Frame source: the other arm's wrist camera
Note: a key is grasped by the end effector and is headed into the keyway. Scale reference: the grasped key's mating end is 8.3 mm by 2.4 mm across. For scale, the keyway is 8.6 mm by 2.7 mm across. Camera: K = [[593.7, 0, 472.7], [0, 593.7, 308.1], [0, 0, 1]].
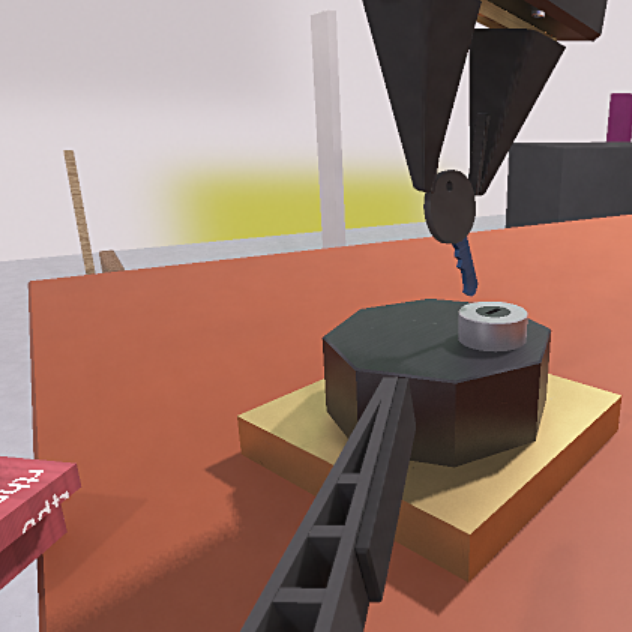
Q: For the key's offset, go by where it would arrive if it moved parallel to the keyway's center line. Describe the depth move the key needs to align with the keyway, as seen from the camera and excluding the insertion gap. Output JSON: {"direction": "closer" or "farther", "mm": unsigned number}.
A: {"direction": "closer", "mm": 5.6}

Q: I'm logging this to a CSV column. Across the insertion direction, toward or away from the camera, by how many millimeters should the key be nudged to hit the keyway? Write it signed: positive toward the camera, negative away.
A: 5.6

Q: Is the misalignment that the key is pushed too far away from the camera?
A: Yes

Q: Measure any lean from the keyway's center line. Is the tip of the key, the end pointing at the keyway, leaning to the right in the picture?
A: Yes

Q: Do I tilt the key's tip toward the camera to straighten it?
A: Yes.

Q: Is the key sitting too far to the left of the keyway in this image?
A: Yes

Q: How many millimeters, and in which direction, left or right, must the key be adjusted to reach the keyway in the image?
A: 9.1 mm, right
